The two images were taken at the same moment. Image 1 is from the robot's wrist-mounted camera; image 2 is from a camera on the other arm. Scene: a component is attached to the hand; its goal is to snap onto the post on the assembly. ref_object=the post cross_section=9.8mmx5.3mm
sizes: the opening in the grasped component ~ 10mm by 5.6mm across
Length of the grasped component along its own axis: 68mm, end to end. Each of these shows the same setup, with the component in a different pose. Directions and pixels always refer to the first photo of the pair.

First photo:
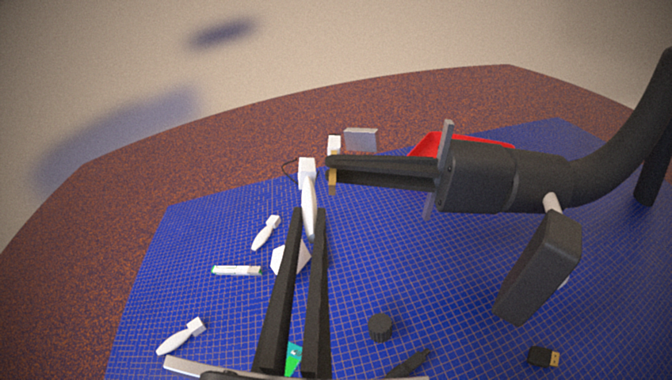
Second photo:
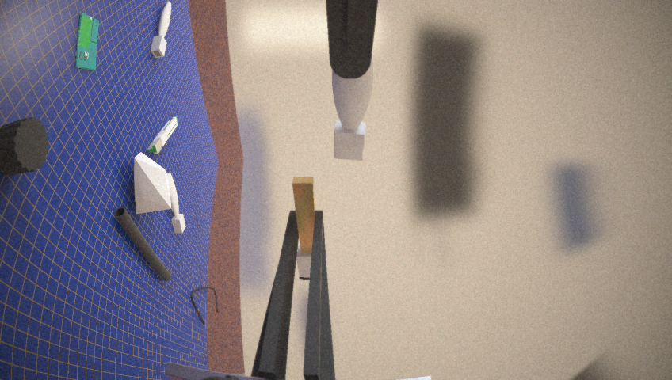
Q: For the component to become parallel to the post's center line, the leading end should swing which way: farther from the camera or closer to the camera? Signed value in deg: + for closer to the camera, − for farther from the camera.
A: 1

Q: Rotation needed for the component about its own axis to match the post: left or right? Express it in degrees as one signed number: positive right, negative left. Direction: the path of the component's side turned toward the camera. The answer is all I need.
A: -7

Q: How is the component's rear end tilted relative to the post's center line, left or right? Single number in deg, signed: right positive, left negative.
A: 8

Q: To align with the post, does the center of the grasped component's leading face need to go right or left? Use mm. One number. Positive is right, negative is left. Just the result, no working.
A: 20.2

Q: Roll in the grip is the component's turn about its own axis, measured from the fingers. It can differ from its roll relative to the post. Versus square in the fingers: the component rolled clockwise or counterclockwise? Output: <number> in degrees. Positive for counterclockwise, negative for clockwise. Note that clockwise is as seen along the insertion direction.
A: -7

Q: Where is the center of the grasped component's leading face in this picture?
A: (306, 166)

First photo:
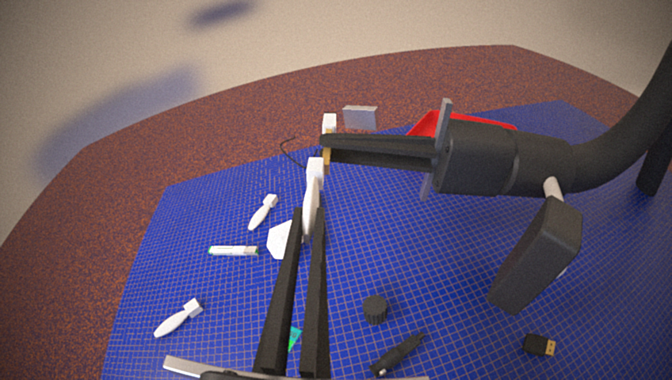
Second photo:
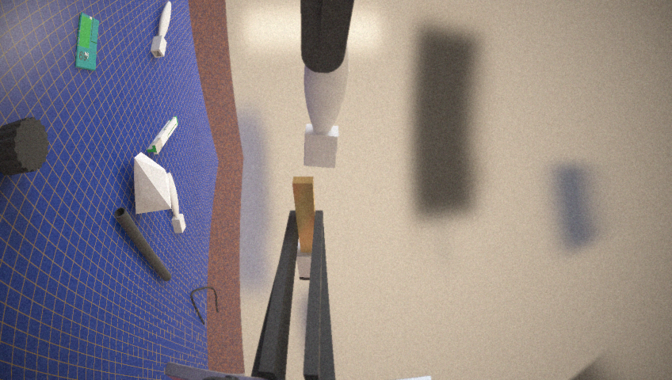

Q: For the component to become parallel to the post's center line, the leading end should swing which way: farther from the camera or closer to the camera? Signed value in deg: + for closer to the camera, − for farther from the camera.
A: 5

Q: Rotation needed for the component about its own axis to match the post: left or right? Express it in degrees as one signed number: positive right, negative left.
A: 0

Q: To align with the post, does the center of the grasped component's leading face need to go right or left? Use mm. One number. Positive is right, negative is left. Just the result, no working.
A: 6.3

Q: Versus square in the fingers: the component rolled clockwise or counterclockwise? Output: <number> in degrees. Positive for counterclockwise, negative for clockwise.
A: 0

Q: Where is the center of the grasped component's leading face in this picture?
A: (316, 166)
